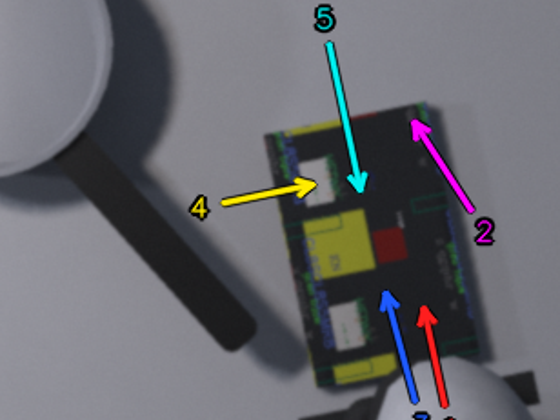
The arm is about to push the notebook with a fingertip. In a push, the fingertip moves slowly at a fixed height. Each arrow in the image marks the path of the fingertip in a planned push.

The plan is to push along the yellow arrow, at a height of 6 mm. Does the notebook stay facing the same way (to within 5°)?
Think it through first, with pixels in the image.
The push goes from (223, 202) to (312, 184).
In the image, it goes mostly right.
The center of mass is at (370, 244).
The push's line passes above the center of mass.
Pushing right, above the center of mass, turns it clockwise.
Answer: No
